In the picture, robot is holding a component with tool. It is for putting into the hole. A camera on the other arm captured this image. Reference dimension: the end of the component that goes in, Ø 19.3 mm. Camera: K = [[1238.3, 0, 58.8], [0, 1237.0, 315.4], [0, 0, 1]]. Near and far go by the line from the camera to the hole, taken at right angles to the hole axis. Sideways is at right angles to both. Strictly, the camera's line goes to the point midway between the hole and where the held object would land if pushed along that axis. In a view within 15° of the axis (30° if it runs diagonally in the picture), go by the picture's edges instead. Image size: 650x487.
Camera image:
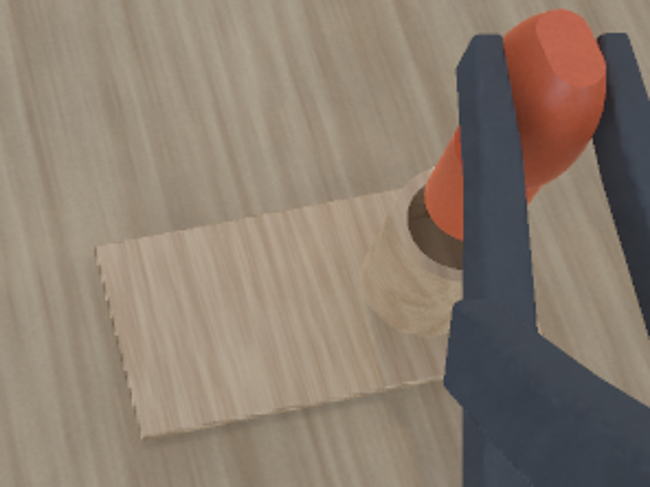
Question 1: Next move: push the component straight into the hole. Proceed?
Yes. It's lined up and straight, so push it straight in.
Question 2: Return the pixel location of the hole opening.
[459, 223]
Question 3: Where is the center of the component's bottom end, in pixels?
[470, 202]
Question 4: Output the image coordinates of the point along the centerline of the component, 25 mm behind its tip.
[511, 138]
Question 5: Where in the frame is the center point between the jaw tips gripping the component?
[540, 53]
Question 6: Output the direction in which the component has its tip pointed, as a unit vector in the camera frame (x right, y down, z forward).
[0.00, 0.39, 0.92]
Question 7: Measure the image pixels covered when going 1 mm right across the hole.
4.8
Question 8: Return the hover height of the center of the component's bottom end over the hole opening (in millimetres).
8.1
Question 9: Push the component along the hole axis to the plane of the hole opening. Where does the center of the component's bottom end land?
[458, 220]
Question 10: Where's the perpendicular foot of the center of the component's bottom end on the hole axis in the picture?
[470, 205]
